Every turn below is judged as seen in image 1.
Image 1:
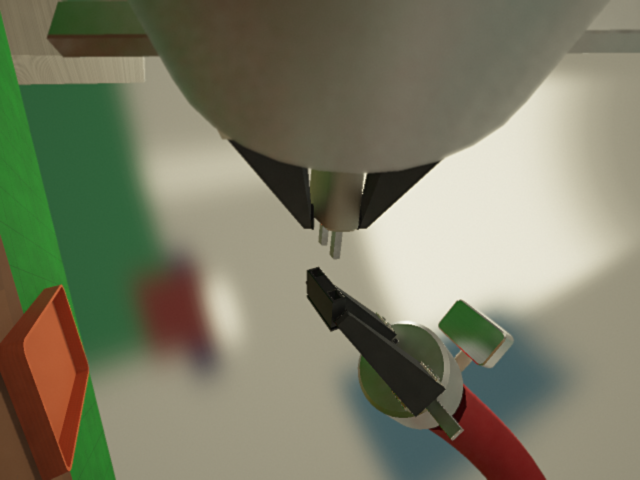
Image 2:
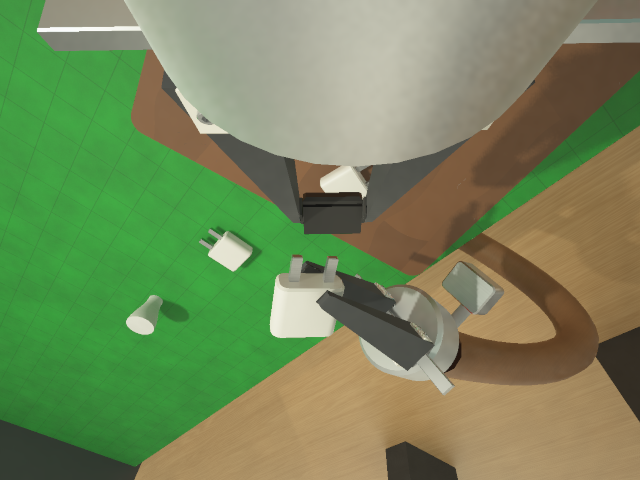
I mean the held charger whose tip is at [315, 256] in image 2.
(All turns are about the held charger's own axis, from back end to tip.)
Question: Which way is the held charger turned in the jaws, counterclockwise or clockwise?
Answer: counterclockwise
